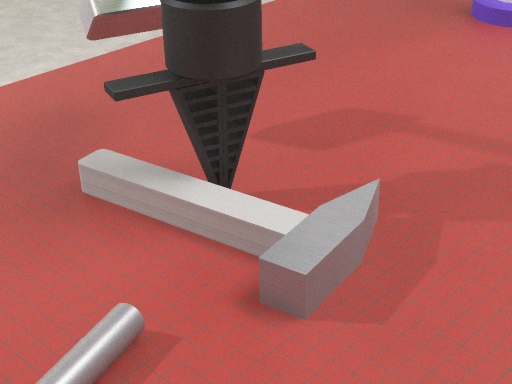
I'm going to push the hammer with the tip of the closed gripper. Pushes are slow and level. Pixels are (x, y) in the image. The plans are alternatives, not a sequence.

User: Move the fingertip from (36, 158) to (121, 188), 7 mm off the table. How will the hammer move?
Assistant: It slides along with almost no turn.

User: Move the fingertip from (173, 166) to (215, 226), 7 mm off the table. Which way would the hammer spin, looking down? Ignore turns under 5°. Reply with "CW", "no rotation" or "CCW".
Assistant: CCW

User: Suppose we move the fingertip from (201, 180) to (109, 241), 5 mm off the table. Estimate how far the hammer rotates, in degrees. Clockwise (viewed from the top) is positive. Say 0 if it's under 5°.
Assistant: -35

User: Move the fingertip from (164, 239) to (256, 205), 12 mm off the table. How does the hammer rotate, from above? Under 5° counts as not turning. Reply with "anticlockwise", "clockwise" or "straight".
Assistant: clockwise

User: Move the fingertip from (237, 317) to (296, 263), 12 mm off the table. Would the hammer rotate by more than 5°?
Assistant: No

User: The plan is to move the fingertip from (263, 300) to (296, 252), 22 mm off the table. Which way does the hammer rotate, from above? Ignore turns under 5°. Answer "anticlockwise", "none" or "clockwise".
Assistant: none

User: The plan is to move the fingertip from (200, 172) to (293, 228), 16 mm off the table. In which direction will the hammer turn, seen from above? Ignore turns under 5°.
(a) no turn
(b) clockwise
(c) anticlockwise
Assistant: c

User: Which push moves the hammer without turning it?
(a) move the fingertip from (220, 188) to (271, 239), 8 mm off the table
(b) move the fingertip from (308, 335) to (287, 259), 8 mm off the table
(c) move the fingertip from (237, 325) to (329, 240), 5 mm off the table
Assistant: (c)

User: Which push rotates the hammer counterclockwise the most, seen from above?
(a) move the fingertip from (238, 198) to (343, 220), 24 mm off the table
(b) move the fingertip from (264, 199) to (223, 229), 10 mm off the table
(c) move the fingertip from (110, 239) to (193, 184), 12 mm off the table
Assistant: (b)
